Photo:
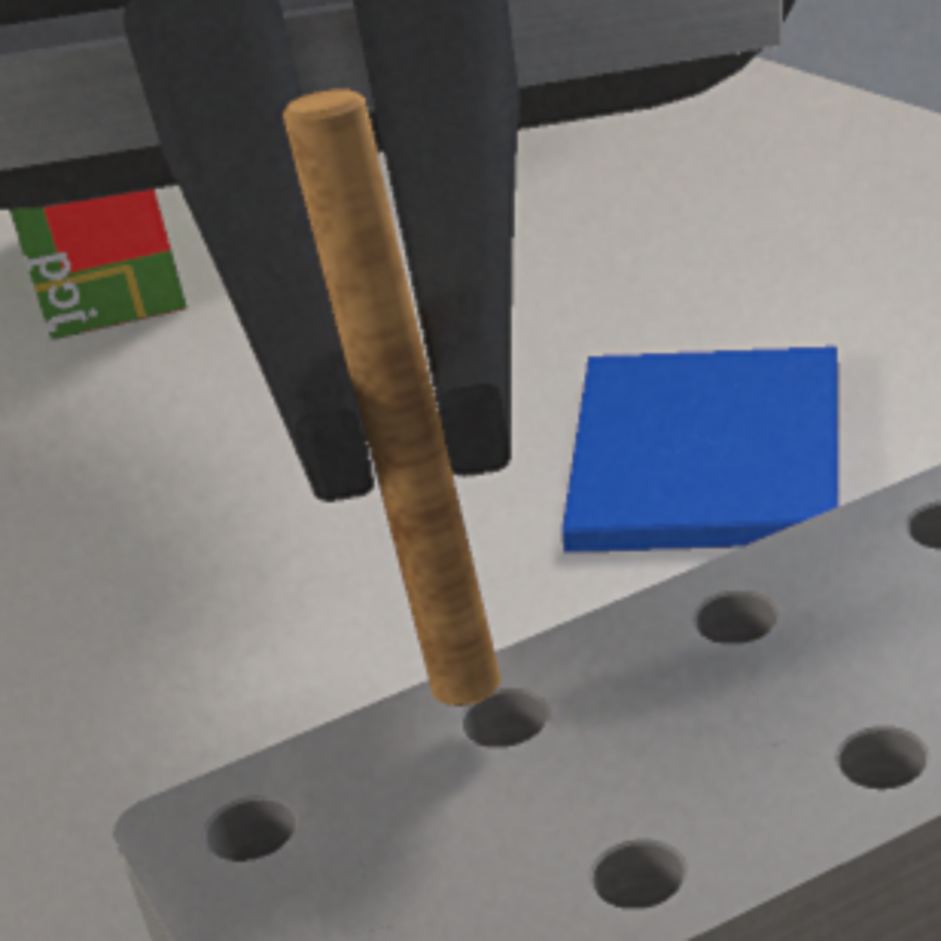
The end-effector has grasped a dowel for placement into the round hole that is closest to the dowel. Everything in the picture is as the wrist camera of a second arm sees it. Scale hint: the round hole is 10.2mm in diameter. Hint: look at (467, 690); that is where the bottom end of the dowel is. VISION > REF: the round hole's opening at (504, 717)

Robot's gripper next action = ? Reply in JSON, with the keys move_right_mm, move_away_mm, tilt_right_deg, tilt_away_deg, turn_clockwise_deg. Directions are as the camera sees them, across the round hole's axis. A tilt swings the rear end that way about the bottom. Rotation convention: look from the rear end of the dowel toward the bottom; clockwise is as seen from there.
{"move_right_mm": 3.6, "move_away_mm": 2.1, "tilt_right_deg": 2, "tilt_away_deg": -9, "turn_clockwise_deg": 0}
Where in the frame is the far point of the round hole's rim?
(498, 691)
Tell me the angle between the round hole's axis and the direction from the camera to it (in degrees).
50 deg
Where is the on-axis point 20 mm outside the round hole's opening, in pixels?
(479, 585)
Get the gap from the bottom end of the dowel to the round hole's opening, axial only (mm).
6.8 mm
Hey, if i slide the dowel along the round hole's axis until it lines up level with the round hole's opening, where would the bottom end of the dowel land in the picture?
(476, 733)
